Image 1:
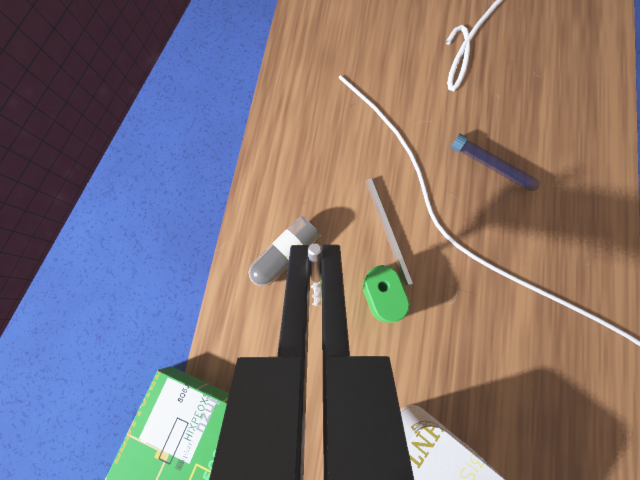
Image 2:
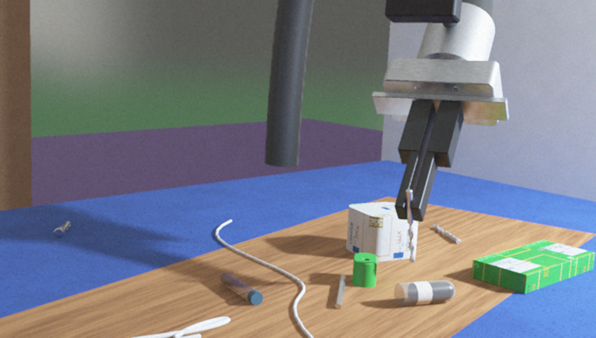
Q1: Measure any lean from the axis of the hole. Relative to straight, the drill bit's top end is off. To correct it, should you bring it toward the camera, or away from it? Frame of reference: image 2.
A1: away

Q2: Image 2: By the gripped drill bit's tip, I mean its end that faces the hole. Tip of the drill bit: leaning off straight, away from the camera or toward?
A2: Away

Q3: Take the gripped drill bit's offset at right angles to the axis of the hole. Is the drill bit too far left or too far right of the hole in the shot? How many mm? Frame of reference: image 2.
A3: Right, 38.3 mm

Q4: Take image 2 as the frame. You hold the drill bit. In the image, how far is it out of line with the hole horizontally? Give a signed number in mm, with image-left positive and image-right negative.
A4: -38.3 mm

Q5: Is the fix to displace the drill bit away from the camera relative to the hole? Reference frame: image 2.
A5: Yes

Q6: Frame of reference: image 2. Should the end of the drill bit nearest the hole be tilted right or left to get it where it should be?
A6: left
